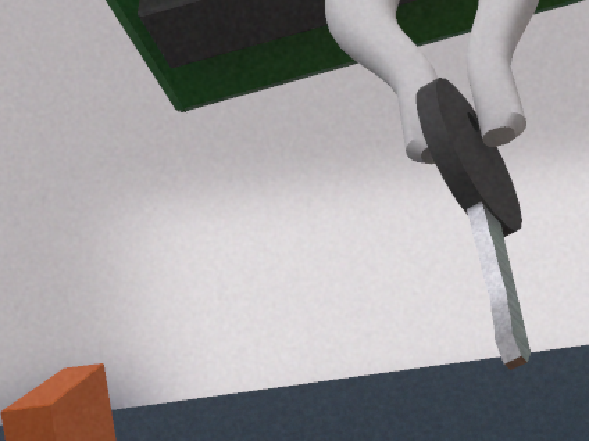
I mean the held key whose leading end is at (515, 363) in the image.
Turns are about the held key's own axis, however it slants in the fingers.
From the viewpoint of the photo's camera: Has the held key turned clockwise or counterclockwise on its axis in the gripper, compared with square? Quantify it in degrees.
Counterclockwise, 16 deg
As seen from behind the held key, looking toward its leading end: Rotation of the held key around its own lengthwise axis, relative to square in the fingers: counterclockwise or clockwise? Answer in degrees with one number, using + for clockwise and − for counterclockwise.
16
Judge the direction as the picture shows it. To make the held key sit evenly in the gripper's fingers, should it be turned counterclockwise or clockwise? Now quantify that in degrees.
Clockwise, 16 deg
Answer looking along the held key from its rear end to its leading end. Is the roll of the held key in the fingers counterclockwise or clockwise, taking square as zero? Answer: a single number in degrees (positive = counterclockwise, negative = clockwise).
-16
